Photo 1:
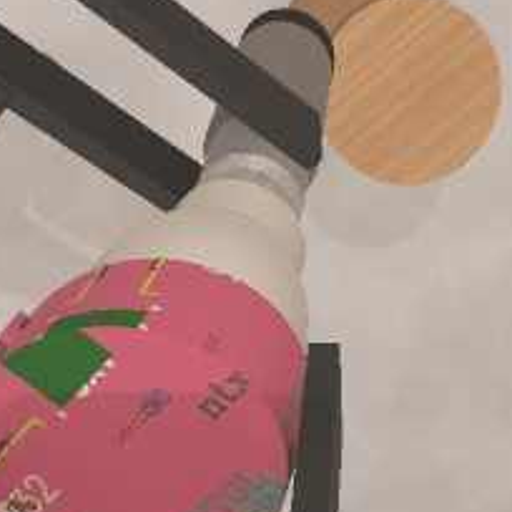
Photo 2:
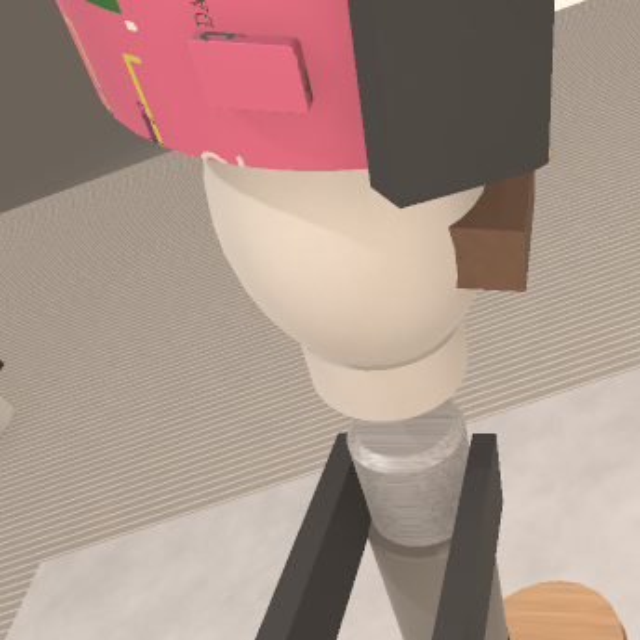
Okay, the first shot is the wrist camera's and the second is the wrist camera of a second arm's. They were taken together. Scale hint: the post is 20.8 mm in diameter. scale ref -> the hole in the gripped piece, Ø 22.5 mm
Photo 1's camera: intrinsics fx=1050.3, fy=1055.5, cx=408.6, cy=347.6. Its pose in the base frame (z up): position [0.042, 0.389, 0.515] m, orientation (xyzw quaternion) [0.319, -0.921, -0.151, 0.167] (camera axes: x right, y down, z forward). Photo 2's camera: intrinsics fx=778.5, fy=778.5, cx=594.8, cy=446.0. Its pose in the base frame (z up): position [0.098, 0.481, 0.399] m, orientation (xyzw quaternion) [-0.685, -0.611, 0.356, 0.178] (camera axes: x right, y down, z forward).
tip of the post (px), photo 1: x=247, y=208
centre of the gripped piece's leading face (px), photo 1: x=238, y=242
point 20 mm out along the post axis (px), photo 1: x=234, y=260
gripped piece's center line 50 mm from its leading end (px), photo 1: x=154, y=405
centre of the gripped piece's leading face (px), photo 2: x=390, y=363
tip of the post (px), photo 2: x=404, y=422
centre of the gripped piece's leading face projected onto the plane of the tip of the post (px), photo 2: x=405, y=422
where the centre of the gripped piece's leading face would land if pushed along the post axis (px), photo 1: x=247, y=208
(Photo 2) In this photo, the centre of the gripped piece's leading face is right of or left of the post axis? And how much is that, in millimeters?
right, 0.1 mm
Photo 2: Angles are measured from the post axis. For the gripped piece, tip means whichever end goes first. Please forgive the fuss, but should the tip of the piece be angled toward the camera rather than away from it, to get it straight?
Yes
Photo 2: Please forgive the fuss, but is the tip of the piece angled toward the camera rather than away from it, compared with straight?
No
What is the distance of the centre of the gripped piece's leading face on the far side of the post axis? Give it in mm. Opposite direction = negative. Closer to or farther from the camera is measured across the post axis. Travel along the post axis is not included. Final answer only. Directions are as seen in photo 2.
0.0
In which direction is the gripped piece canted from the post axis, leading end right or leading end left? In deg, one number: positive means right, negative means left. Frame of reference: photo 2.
-1.4
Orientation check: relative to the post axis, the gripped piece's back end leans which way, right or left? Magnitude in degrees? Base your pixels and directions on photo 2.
right, 1.4°
